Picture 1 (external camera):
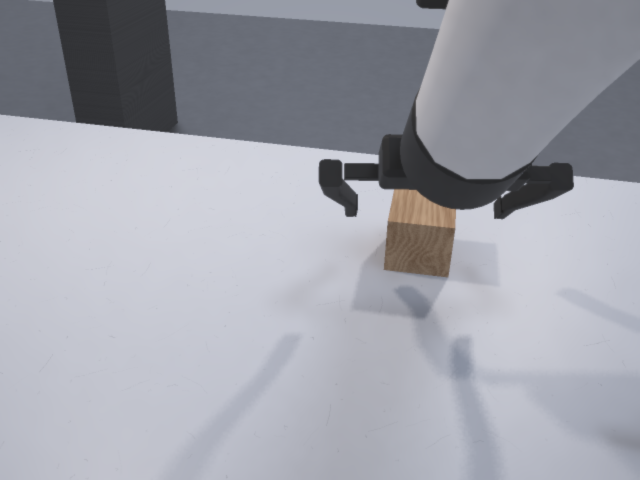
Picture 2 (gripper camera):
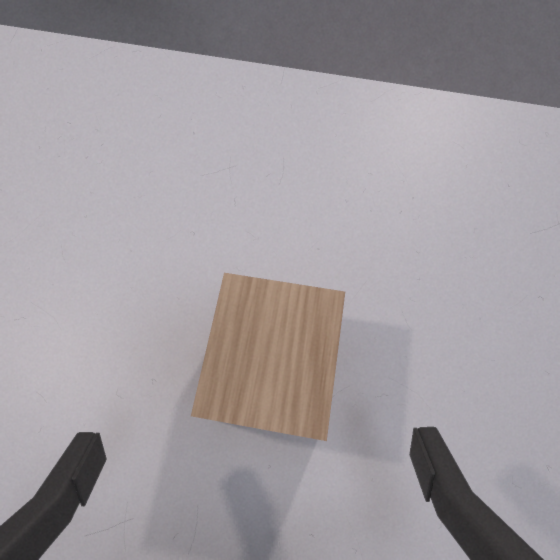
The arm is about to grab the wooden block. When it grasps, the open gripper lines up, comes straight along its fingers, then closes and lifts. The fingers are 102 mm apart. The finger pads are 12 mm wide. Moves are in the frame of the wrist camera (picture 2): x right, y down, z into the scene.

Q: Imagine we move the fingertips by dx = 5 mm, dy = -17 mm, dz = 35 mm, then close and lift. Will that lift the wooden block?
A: Yes.
